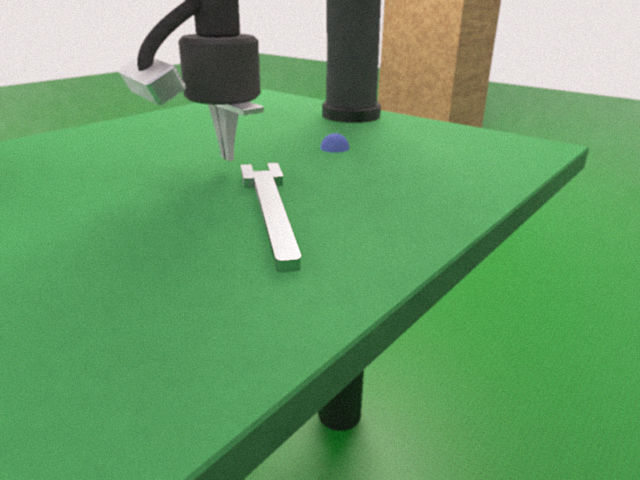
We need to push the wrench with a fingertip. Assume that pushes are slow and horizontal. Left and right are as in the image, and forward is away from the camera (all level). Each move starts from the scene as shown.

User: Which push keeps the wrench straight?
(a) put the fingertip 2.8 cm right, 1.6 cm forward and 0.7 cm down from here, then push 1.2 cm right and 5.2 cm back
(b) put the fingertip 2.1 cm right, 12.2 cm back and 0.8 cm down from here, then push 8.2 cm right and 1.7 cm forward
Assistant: (a)

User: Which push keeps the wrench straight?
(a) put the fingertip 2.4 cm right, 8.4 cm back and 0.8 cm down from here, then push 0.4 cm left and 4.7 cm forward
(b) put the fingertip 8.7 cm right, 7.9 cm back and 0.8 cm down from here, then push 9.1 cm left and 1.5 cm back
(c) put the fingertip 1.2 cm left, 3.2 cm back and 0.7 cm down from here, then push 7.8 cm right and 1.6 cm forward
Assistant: (a)

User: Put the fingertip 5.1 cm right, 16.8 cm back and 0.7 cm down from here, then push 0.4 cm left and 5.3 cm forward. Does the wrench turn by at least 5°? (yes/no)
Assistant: no
